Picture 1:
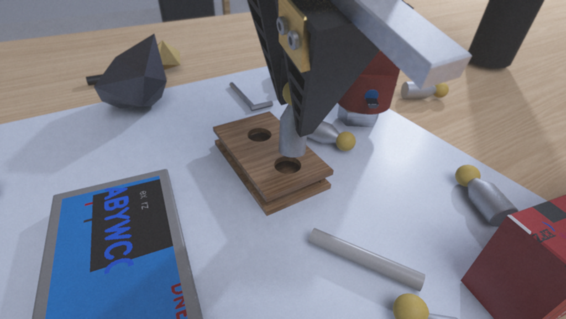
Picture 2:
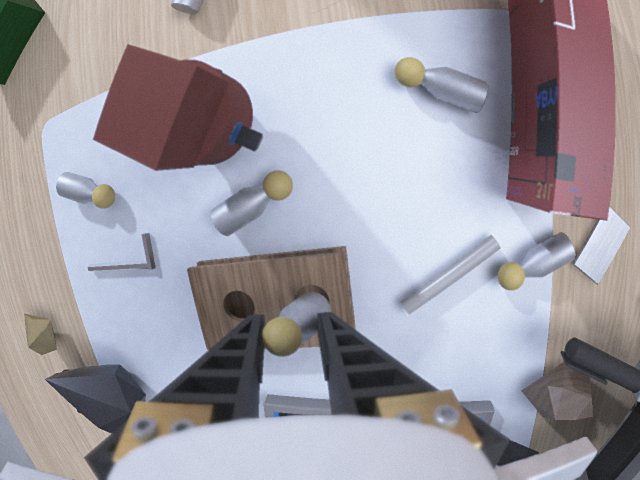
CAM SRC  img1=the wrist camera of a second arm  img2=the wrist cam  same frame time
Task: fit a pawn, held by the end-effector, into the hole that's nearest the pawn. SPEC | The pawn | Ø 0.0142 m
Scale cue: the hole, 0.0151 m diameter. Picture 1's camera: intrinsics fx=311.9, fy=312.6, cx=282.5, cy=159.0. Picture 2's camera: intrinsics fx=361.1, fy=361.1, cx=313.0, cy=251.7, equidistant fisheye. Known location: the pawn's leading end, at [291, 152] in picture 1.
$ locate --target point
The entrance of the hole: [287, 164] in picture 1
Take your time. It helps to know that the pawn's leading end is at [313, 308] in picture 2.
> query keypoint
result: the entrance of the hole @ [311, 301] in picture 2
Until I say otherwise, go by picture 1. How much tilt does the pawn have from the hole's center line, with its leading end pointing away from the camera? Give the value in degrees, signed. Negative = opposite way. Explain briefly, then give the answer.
Leading end at [291, 152]
10 mm back along its center line: [293, 134]
If it were straight, that would be at [292, 136]
The difference has a component of 2.2 px away from the camera
At about 1.12 px/mm, that's 2.2 / 1.12 = 2.0 mm
Its tail end leans asin(2.0 / 10) = 12° that way, so its leading end points towards the camera
Final answer: -12

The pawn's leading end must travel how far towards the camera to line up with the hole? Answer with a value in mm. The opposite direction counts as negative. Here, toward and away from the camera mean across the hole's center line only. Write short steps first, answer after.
Picture 1: leading end at [291, 152], hole at [287, 164]
Picture 2: leading end at [313, 308], hole at [311, 301]
Let g be the gap along the axis, d the offset away from picture 1's camera, and s the offset to the right in picture 1
s ≈ 1.9 mm
In picture 1 it looks 6.8 mm out along the axis: 0.77 g + 0.64 d = 6.8
In picture 2 it looks 1.6 mm across the axis (right is positive): -1.0 d + 0.1 s = 1.6
Solving: g = 10.0 mm, d = -1.4 mm
Final answer: -1.4

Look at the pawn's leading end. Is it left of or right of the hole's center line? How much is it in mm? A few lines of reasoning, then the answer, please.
Leading end at [291, 152], hole at [287, 164]
Gap along the axis ≈ 10.1 mm
Pushed straight in, it lands at [291, 166]
Its miss has a component of 3.5 px right
Scale that way ≈ 1.83 px/mm
Offset = 3.5 / 1.83 = 1.9 mm
Final answer: 1.9 mm right
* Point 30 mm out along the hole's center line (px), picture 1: [289, 117]
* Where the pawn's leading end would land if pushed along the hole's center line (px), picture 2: [316, 299]

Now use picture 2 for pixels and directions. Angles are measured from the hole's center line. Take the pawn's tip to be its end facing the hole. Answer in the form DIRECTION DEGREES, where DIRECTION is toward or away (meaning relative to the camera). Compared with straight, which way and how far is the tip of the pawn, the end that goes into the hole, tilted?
away 2

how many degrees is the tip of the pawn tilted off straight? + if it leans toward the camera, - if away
-2°

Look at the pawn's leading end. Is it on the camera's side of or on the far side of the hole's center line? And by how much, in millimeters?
1.7 mm to the camera's side

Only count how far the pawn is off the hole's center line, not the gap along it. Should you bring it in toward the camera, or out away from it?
Out away from it
